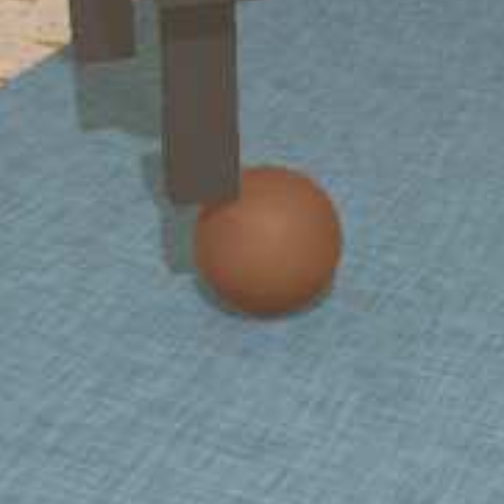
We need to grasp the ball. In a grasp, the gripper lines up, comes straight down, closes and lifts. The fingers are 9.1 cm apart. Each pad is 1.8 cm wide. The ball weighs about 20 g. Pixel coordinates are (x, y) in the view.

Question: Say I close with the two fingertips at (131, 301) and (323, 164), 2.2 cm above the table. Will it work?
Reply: Yes
